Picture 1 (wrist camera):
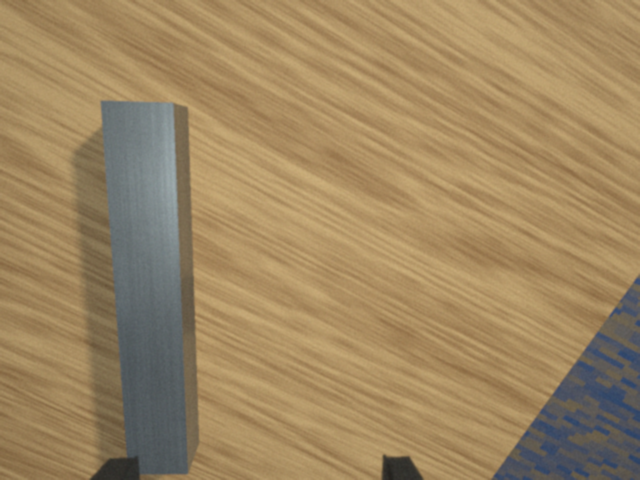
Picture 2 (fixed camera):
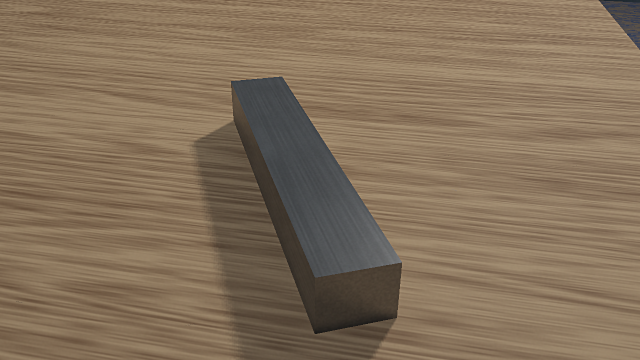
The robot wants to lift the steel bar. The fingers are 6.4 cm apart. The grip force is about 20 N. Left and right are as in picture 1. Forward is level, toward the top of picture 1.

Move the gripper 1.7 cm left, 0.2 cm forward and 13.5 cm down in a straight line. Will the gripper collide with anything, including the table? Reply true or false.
true
